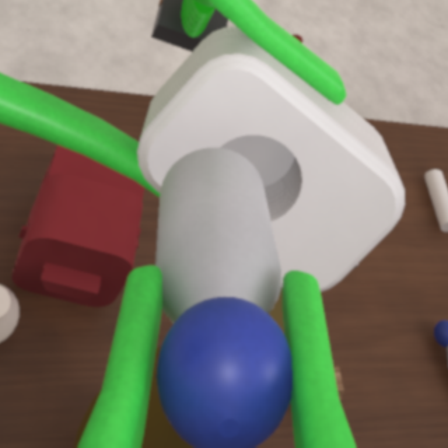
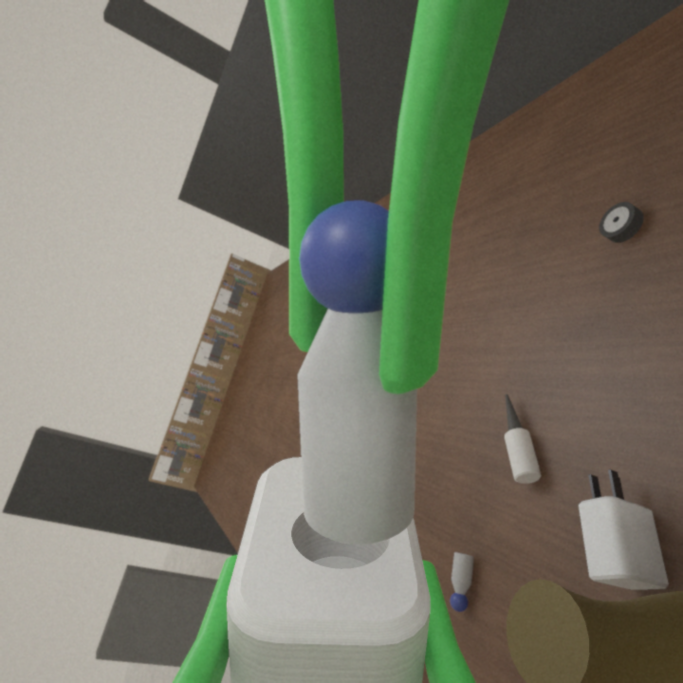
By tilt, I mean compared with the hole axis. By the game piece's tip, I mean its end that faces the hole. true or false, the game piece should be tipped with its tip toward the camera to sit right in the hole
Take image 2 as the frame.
false

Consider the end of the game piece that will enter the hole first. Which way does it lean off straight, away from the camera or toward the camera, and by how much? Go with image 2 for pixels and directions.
Toward the camera, 2.7°

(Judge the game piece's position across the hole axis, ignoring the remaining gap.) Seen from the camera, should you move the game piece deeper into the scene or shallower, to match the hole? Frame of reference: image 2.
Deeper

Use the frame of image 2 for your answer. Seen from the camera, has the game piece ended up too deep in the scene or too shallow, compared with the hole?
Too shallow

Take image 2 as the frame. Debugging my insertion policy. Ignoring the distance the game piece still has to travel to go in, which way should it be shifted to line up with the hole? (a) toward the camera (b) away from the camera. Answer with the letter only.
b

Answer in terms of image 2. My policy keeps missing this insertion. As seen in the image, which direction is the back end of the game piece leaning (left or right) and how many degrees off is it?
Left, 3.0 degrees

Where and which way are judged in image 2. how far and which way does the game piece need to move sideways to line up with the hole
2.4 mm left

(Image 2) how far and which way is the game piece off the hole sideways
2.4 mm right

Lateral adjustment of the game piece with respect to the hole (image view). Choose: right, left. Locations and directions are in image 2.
Left
